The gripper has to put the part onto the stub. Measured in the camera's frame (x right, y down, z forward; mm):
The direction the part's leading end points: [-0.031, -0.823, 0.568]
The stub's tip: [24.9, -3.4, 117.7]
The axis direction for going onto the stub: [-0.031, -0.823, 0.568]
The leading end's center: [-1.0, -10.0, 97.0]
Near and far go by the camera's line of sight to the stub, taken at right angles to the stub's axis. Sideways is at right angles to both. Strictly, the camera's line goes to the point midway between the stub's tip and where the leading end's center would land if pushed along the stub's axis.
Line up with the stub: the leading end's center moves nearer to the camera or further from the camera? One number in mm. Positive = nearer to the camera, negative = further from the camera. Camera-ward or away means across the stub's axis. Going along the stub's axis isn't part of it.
-24.8
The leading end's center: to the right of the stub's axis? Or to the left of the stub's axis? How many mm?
22.4 mm left
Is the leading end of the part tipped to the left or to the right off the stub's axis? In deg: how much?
0°
